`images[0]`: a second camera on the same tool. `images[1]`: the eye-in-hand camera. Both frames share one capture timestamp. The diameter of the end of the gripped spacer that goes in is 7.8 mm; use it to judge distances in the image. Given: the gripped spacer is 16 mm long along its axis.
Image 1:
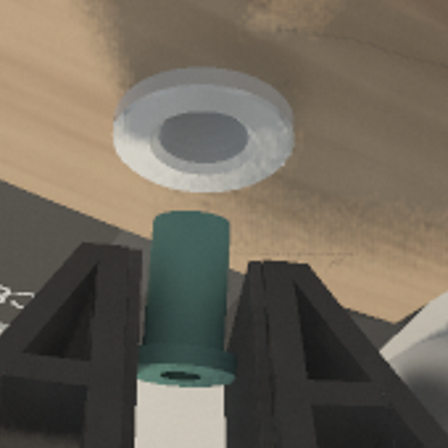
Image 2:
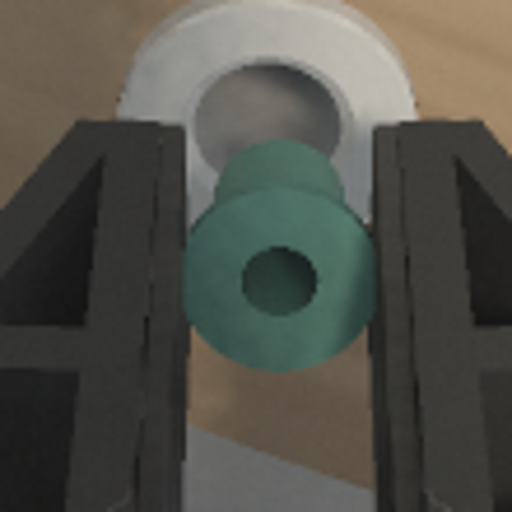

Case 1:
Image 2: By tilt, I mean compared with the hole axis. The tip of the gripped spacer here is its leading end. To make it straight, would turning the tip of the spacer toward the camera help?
Yes
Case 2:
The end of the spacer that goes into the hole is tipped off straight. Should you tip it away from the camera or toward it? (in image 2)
toward
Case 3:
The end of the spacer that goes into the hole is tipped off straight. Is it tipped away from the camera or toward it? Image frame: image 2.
away
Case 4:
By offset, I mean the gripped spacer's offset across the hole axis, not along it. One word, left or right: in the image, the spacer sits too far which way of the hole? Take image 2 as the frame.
right
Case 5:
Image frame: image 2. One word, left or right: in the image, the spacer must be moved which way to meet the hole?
left
